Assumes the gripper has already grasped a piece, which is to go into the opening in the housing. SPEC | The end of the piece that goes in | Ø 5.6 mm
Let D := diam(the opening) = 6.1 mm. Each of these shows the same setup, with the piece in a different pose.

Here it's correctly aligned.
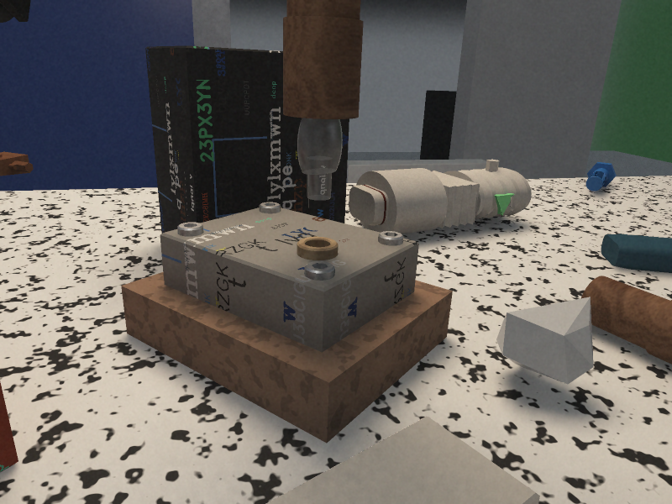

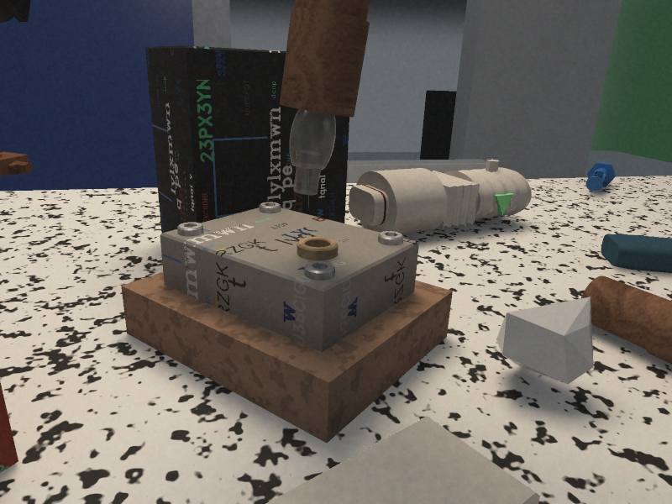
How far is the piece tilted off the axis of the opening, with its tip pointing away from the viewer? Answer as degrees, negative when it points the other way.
-2
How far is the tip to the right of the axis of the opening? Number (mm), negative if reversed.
-3.2
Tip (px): (305, 192)

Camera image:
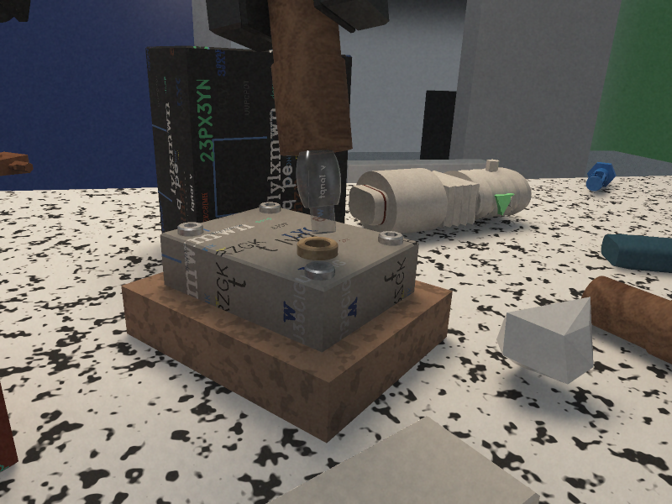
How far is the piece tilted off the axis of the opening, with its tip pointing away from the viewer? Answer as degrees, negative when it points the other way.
-13
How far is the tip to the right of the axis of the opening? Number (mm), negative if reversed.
1.5
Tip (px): (324, 232)

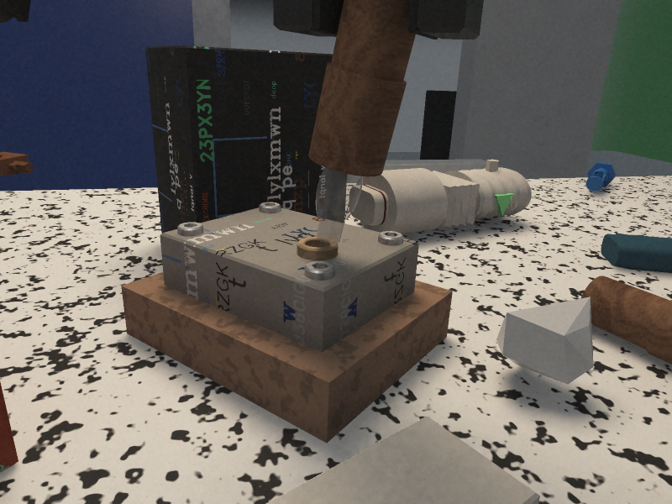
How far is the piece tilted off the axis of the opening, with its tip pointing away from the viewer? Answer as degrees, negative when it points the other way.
5
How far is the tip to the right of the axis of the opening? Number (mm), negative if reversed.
2.4
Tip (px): (327, 238)

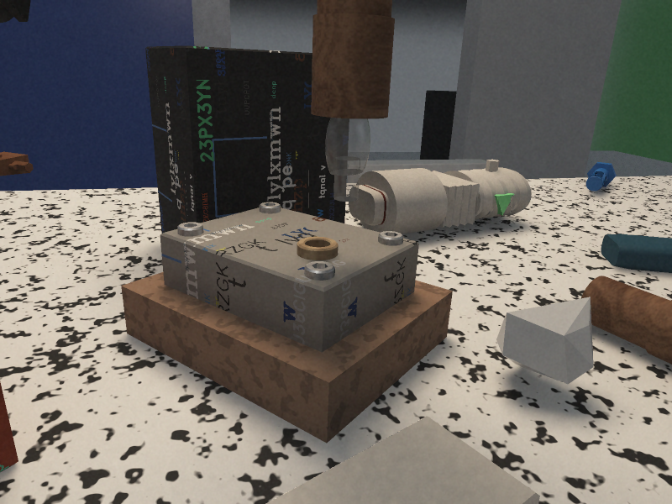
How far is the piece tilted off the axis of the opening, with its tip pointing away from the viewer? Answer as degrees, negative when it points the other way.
0
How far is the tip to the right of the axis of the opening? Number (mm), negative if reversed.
6.1
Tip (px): (345, 198)
